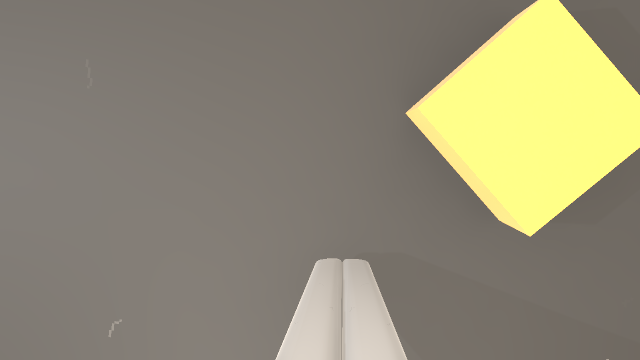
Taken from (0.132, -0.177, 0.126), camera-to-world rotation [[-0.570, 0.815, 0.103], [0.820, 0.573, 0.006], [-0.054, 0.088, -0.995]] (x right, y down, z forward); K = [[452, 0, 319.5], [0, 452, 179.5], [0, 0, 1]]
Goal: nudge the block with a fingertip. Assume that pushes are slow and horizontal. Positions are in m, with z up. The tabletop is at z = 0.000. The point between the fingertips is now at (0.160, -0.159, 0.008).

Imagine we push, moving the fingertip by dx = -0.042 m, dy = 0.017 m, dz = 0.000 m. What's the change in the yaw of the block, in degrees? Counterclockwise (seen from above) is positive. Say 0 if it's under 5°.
14
